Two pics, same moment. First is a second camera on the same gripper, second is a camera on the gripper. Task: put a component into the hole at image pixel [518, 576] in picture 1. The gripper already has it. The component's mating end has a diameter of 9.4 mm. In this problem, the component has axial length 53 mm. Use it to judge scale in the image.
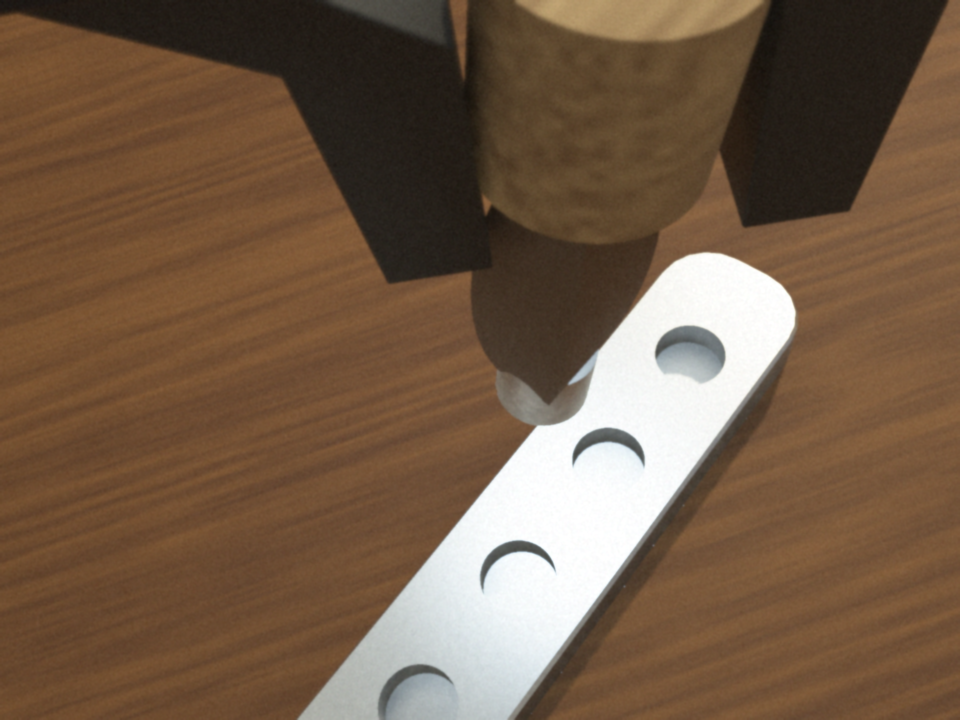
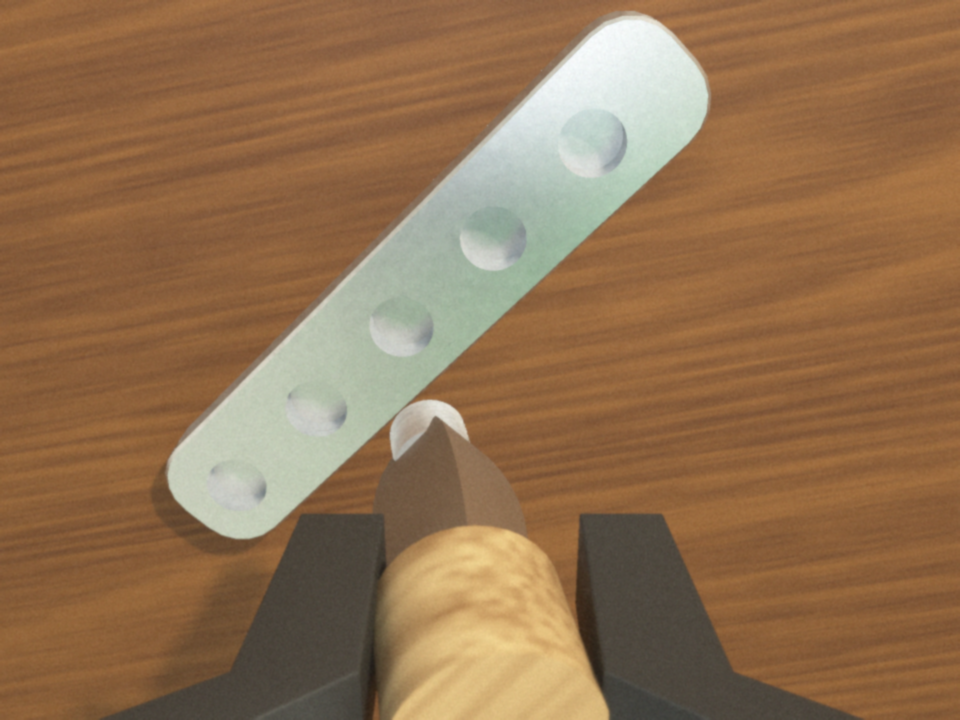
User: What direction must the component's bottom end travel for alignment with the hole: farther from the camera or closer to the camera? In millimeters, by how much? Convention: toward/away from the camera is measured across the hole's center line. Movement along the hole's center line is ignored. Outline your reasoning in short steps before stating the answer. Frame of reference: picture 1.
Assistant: Picture 1: tip at (541, 387), hole at (518, 576)
Picture 2: tip at (427, 432), hole at (401, 327)
Let g be the gap along the axis, d the offset away from picture 1's camera, and s the offset to the right in picture 1
s ≈ 6.8 mm
In picture 1 it looks 17.7 mm out along the axis: 0.32 g + 0.94 d - 0.07 s = 17.7
In picture 2 it looks 12.3 mm out along the axis: 0.38 g - 0.9 d - 0.22 s = 12.3
Solving: g = 45.5 mm, d = 3.9 mm
Final answer: 3.9 mm closer

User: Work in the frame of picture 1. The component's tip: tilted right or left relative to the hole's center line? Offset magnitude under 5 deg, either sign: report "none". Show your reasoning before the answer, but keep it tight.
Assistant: Tip at (541, 387)
30 mm back along its center line: (577, 192)
If it were straight, that would be at (517, 199)
The difference has a component of 60.3 px right
At about 13.1 px/mm, that's 60.3 / 13.1 = 4.6 mm
Its rear end leans asin(4.6 / 30) = 9° that way, so its tip points left
Final answer: Left
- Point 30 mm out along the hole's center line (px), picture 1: (496, 492)
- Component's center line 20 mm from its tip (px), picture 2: (447, 519)
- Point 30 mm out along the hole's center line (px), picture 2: (386, 407)
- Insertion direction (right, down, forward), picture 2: [0.00, -0.41, 0.91]
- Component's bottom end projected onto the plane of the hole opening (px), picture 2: (440, 304)
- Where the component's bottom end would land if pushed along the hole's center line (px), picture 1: (560, 541)

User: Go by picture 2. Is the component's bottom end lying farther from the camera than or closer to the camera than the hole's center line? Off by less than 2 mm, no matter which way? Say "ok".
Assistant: Closer

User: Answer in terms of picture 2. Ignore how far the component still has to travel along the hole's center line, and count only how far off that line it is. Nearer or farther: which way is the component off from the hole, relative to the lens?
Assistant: Nearer

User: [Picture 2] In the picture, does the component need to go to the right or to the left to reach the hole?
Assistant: It needs to go to the left.

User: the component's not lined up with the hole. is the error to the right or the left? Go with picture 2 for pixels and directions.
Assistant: to the right

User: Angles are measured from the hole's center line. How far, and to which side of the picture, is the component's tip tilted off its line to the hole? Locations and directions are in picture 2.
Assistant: 9° to the left

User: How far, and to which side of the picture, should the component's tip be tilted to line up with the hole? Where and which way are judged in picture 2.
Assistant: 9° to the right
